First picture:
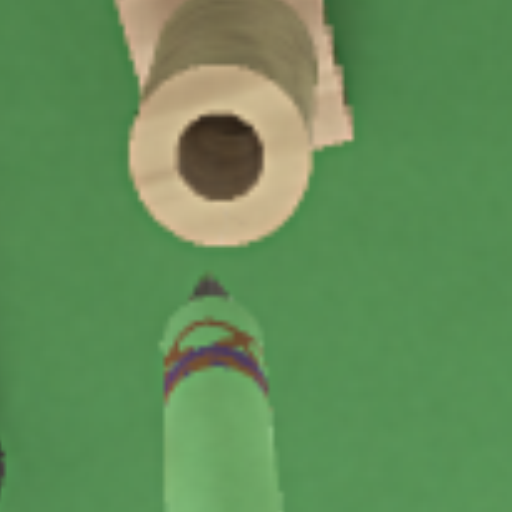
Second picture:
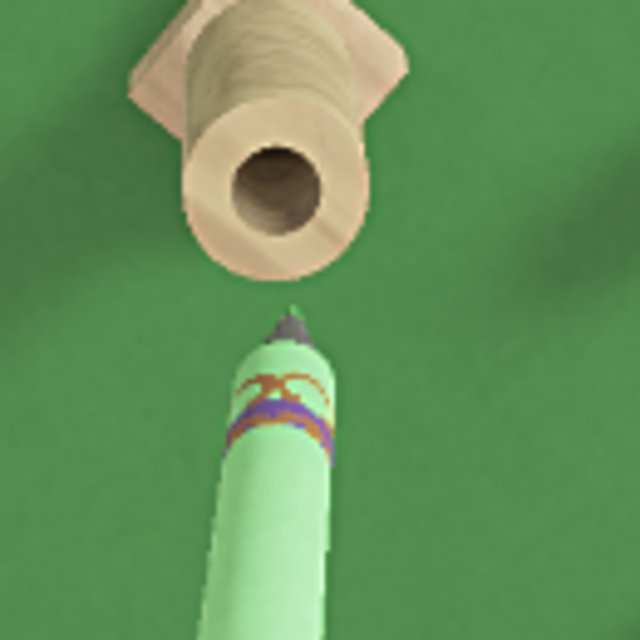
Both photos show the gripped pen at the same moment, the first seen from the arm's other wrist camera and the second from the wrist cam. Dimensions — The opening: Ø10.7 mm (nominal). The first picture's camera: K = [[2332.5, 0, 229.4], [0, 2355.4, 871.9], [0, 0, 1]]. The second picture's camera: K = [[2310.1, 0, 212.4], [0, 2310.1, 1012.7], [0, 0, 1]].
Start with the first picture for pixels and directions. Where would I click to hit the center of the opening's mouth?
[220, 157]
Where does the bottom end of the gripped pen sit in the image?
[207, 276]
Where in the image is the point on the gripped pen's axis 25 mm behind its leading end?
[213, 360]
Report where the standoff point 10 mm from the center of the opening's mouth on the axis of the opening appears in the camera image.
[215, 185]
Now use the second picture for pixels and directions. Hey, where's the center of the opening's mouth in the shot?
[276, 191]
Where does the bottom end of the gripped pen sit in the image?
[292, 310]
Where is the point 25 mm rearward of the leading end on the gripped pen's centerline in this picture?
[282, 408]
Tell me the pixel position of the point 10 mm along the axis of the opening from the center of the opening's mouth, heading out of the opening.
[278, 225]
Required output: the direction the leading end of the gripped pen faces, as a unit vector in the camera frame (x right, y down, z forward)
[0.07, -0.62, 0.78]
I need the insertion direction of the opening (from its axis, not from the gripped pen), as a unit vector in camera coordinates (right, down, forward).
[-0.01, -0.66, 0.75]
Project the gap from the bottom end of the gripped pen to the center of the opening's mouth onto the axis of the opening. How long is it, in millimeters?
35.4 mm
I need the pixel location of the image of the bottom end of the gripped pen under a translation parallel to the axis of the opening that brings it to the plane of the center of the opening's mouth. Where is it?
[281, 180]
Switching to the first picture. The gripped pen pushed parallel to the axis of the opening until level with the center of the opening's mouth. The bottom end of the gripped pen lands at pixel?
[226, 168]
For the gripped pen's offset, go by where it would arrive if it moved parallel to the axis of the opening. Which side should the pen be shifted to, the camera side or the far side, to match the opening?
The camera side, 1.1 mm.
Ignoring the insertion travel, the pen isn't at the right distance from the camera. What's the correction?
Bring it closer to the camera.
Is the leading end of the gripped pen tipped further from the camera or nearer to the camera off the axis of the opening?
further
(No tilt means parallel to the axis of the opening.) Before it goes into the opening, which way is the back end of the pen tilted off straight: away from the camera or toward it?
The back end is tilted 3° toward the camera.
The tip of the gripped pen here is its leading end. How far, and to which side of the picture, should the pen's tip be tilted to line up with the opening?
4° to the right
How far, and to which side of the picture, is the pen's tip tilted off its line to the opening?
4° to the left
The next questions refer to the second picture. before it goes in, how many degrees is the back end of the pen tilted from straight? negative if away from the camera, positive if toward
+3°
